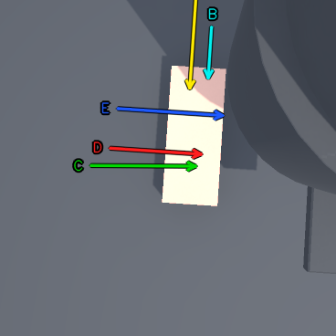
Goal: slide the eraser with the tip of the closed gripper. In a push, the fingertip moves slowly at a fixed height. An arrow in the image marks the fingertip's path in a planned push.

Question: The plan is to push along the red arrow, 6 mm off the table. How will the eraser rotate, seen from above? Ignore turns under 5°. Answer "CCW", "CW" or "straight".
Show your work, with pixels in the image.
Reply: The push goes from (110, 148) to (200, 154).
In the image, it goes mostly right.
The center of mass is at (194, 135).
The push's line passes below the center of mass.
Pushing right, below the center of mass, turns it counterclockwise.
Answer: CCW
